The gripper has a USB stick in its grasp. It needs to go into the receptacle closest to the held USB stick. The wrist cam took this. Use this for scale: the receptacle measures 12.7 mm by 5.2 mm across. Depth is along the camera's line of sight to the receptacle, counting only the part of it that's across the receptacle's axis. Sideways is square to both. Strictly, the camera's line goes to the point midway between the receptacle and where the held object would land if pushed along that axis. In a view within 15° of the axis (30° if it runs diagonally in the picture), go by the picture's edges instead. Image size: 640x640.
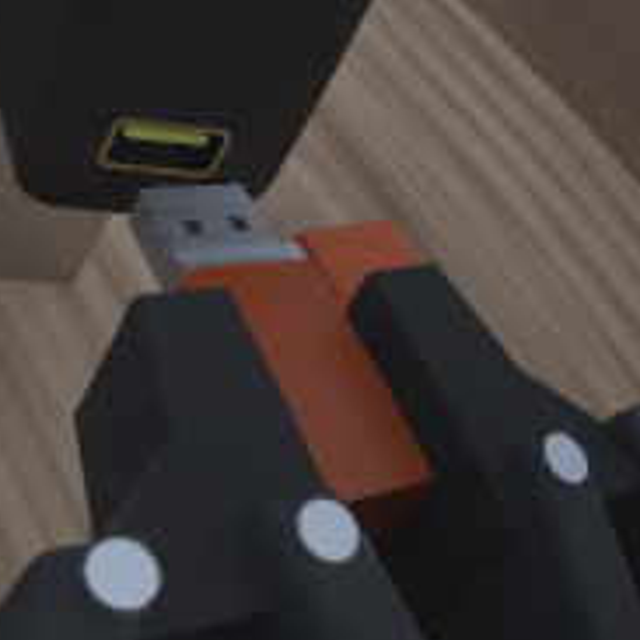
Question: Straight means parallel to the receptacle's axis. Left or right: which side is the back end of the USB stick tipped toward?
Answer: Right

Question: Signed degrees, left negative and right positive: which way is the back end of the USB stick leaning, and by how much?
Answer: +7°

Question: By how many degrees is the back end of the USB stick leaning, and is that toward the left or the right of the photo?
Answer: 7°, toward the right.

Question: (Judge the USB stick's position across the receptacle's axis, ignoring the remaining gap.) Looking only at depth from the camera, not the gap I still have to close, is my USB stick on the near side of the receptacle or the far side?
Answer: It's on the far side.
